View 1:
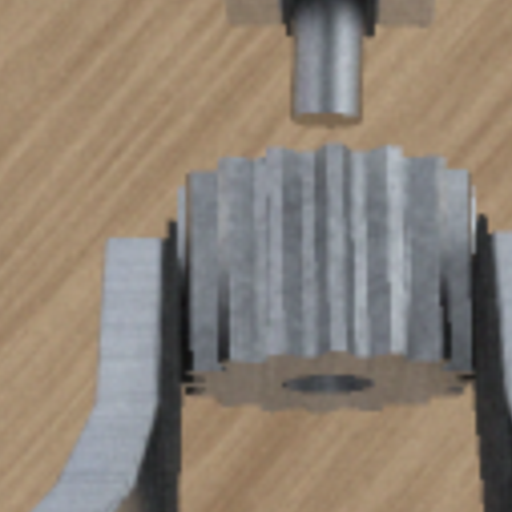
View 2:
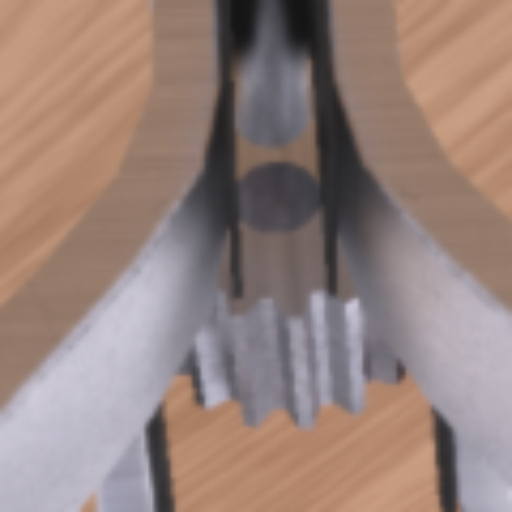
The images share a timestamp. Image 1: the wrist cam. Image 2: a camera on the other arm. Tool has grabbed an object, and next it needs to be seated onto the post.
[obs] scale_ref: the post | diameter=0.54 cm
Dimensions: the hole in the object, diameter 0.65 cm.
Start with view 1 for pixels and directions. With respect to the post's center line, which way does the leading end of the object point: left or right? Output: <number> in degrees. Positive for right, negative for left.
-3
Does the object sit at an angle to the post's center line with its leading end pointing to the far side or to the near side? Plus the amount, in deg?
far side, 6°
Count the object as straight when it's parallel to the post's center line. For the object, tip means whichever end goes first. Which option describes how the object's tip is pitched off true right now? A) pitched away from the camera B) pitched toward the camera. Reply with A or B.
A
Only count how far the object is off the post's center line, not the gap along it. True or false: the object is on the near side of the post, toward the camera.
True
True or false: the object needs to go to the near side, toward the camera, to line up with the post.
False
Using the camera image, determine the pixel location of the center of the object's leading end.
[325, 188]
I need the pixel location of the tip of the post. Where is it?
[325, 120]
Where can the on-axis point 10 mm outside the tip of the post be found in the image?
[321, 253]
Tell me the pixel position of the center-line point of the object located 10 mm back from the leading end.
[327, 322]
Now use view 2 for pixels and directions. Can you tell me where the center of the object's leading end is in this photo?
[276, 197]
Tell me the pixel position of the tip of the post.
[271, 116]
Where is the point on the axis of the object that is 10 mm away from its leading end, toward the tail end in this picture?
[285, 277]
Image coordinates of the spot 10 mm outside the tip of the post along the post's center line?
[272, 189]
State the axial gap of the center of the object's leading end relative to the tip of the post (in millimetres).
5.7 mm
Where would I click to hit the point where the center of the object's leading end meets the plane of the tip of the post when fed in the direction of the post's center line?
[276, 154]
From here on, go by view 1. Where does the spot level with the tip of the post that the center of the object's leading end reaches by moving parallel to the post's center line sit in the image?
[327, 110]
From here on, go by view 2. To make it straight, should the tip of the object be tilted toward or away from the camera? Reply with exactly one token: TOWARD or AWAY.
TOWARD
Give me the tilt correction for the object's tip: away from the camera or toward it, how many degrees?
Toward the camera, 6°
